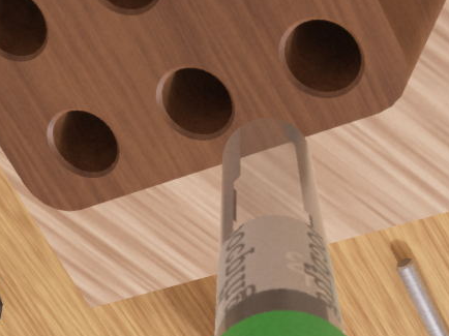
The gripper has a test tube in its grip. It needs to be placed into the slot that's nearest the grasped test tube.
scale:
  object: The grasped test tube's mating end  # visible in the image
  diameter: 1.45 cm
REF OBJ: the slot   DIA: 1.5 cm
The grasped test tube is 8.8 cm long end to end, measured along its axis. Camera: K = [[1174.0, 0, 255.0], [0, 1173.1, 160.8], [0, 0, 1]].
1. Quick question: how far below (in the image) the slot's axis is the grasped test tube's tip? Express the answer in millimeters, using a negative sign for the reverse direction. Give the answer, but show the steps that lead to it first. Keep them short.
Tip at (266, 158), slot at (321, 58)
Gap along the axis ≈ 36.4 mm
Pushed straight in, it lands at (325, 63)
Its miss has a component of 4.7 px toward the bottom of the picture
Scale that way ≈ 4.79 px/mm
Offset = 4.7 / 4.79 = 1.0 mm
Answer: 1.0
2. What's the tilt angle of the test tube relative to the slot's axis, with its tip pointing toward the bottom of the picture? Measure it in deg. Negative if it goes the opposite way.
12
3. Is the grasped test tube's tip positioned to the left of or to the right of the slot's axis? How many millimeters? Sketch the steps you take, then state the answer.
Tip at (266, 158), slot at (321, 58)
Gap along the axis ≈ 36.4 mm
Pushed straight in, it lands at (325, 63)
Its miss has a component of 4.2 px to the right
Scale that way ≈ 5.2 px/mm
Offset = 4.2 / 5.2 = 0.8 mm
Answer: 0.8 mm right
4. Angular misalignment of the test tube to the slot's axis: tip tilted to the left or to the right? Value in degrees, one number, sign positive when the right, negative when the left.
-18
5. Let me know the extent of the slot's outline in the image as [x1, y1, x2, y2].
[283, 21, 360, 94]
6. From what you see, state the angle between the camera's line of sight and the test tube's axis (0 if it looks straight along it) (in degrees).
19
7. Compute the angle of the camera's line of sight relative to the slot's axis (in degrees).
30
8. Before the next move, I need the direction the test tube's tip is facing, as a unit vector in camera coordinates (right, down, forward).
[-0.01, -0.32, 0.95]
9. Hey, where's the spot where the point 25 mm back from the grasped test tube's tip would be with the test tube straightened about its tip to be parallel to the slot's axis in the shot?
(214, 243)
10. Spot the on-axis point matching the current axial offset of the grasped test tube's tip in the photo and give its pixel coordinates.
(262, 152)
